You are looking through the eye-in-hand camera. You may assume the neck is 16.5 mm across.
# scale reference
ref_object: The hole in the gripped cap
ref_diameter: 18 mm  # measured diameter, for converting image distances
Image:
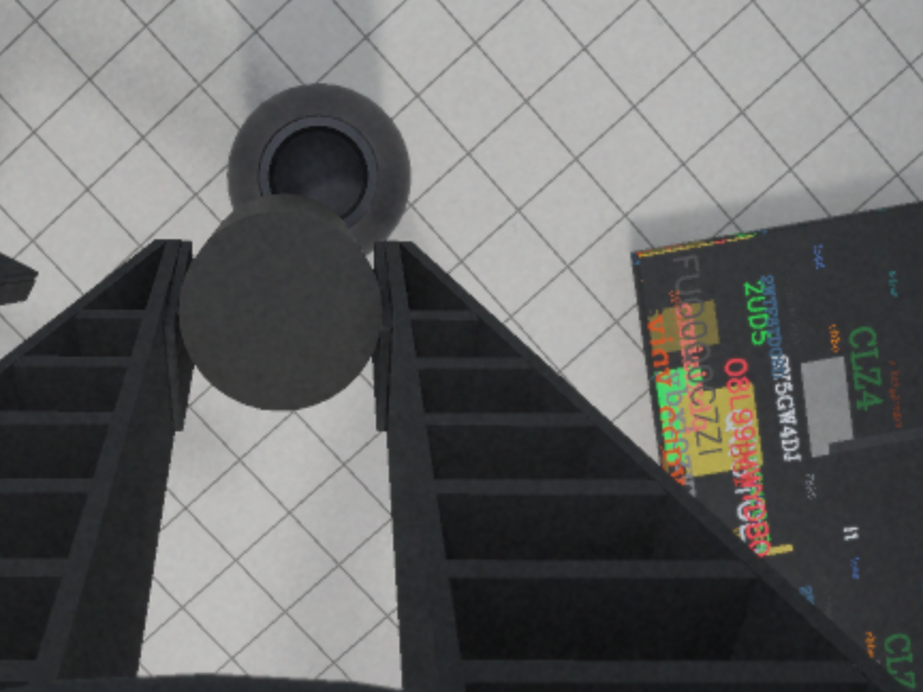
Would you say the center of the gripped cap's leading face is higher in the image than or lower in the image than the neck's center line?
Lower
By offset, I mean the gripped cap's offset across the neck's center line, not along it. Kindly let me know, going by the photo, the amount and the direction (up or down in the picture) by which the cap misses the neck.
Down, 12.9 mm
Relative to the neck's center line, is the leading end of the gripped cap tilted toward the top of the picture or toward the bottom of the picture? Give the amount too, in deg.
3° up
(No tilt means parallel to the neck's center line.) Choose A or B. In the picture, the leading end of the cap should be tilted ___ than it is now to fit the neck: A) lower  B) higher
A
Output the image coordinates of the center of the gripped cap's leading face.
(283, 273)
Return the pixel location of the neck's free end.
(318, 176)
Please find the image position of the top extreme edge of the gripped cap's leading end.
(282, 193)
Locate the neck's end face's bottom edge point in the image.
(318, 237)
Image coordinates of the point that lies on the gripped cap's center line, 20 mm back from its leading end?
(281, 297)
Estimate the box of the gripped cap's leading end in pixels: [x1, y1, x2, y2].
[203, 193, 362, 351]
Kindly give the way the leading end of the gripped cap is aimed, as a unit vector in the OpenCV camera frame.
[-0.04, -0.17, 0.98]
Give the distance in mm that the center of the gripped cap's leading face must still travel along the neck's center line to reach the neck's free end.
Hard to tell when looking along the axis: about 0 to 11 mm. A side view would help.
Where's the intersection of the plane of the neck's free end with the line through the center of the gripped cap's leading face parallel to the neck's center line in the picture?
(283, 271)
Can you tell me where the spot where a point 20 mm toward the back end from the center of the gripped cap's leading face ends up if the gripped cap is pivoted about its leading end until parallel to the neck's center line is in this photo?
(276, 288)
